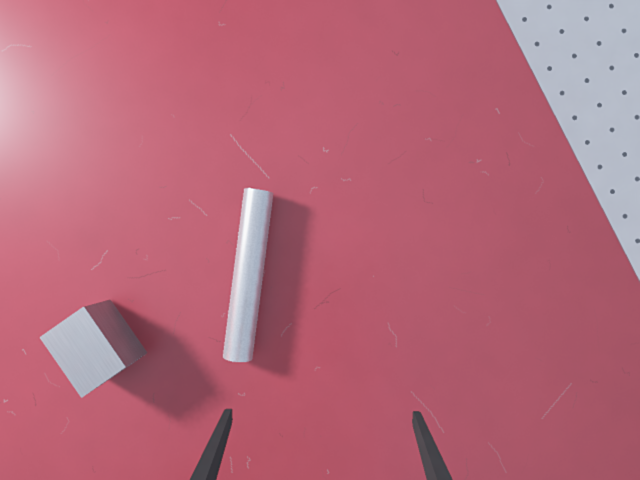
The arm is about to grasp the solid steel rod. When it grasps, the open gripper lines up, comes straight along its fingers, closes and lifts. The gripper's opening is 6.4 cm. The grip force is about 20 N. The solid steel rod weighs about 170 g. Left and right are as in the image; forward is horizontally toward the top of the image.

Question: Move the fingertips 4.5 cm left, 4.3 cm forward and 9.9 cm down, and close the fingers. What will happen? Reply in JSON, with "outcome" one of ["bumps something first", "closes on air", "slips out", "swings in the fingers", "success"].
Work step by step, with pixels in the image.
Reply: Open fingertips: [191, 273] and [301, 274]
Their height above the table: 0.7 cm
Way in: clear.
The fingers overlap it by 1.1 cm from their tips.
Width at the pads: 1.6 cm
Once gripped, the pads press on it about 5° from head-on.
Weight: about 170 g
Center of mass: [248, 274]
The pads can hold that.
Answer: {"outcome": "success"}
